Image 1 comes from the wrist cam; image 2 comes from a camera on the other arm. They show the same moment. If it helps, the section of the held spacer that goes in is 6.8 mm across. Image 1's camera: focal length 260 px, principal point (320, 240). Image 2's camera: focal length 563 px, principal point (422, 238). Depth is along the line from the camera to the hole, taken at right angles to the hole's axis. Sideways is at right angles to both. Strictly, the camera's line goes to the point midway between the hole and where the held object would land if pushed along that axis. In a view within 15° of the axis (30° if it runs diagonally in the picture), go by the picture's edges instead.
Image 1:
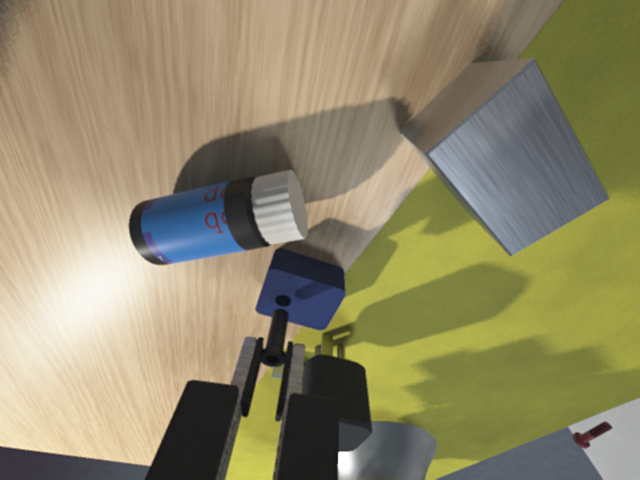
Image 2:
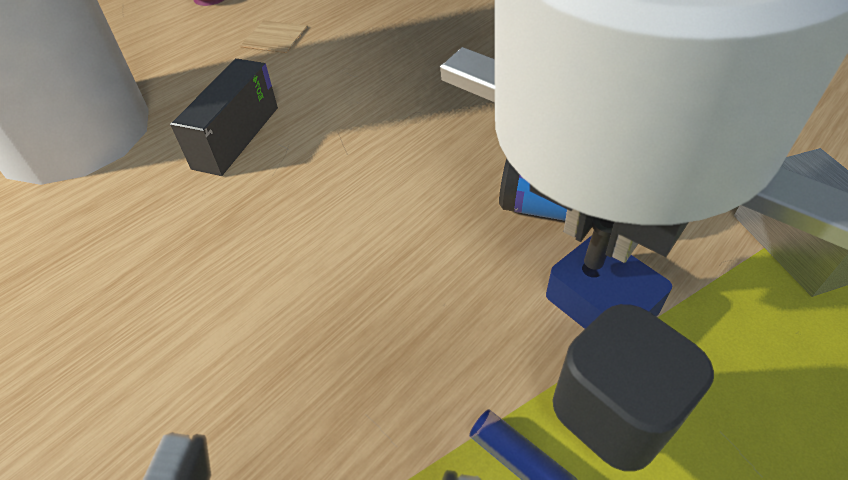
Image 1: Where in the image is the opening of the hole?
(283, 300)
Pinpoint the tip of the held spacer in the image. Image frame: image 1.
(280, 314)
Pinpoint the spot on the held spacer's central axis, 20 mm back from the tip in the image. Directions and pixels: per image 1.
(272, 357)
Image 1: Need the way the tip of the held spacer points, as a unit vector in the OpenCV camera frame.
[0.02, -0.54, 0.84]
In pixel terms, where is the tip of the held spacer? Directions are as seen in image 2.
(593, 261)
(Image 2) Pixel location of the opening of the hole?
(592, 269)
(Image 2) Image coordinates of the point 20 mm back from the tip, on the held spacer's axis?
(607, 223)
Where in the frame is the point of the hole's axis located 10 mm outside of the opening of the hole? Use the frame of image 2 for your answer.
(597, 251)
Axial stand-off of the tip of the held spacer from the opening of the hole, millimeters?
6 mm
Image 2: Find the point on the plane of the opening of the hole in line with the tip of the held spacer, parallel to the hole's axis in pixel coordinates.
(590, 272)
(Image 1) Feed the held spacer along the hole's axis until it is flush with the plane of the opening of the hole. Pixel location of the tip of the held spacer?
(283, 303)
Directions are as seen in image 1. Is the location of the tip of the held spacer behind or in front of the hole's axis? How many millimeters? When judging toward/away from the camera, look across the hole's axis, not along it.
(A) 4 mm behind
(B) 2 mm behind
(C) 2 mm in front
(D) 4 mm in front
B
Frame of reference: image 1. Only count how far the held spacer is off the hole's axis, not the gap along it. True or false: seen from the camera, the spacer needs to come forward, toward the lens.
True
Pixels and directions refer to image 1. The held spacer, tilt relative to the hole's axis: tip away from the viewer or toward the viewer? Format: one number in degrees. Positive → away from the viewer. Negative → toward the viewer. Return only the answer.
0
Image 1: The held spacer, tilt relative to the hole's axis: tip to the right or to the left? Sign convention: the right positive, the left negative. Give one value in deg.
-1
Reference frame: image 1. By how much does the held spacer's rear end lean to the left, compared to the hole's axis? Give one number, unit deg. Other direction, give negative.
-1
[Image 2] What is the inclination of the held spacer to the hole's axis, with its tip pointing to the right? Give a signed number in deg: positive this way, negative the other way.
-1
